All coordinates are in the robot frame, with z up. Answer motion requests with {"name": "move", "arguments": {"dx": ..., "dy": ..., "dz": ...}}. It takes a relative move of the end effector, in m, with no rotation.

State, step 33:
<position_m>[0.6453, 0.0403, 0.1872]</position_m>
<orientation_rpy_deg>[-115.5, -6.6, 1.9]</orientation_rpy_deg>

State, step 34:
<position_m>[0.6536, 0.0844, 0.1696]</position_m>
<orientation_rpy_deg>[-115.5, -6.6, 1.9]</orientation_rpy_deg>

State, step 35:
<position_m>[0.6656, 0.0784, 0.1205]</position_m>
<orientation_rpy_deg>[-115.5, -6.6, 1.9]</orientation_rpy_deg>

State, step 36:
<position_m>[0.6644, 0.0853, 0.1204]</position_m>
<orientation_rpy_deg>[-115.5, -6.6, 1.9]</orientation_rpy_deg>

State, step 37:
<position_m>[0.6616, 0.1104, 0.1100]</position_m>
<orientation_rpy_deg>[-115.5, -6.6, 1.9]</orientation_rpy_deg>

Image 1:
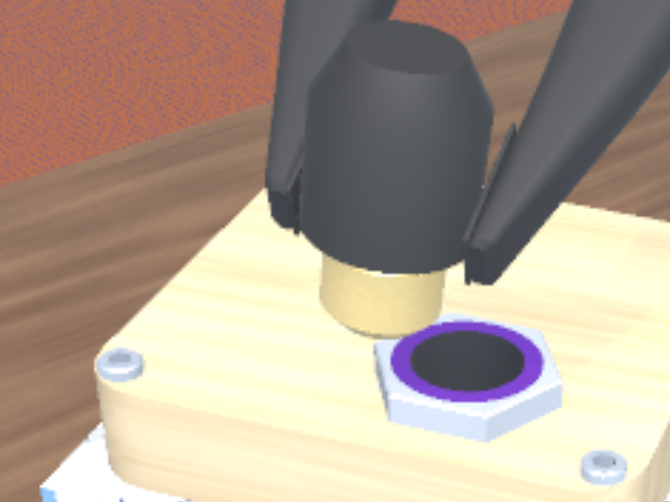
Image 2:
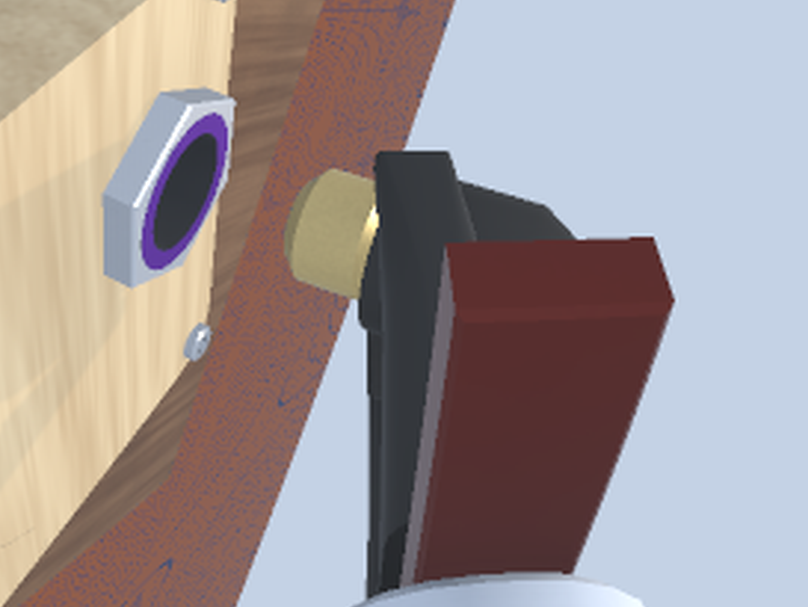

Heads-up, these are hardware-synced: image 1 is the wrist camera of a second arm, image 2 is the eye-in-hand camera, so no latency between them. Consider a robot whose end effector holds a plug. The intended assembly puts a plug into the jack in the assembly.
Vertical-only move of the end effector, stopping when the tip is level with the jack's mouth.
{"name": "move", "arguments": {"dx": 0.0000, "dy": 0.0000, "dz": -0.0123}}
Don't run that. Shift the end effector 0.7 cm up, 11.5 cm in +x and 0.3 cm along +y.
{"name": "move", "arguments": {"dx": 0.1150, "dy": 0.0030, "dz": 0.0070}}
